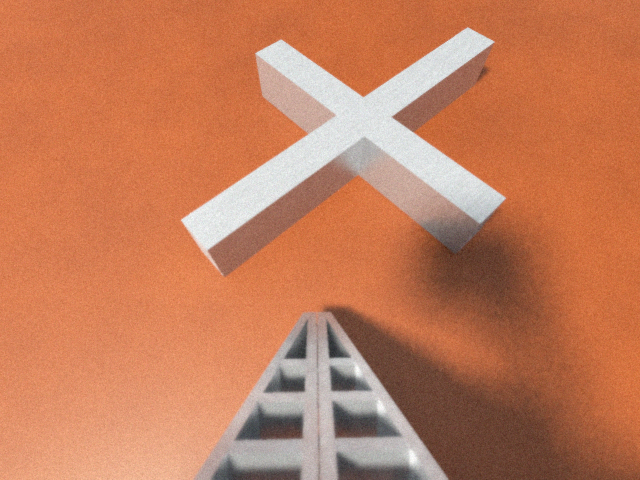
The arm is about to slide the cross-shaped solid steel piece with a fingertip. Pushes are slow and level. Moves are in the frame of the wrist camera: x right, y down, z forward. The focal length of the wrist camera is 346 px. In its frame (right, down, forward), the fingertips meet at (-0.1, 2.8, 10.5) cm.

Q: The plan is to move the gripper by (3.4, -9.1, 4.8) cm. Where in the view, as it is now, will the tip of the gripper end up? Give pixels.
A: (395, 97)

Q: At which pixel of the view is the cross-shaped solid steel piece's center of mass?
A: (360, 137)

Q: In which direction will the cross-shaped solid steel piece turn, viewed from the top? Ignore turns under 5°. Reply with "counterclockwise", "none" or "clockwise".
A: counterclockwise
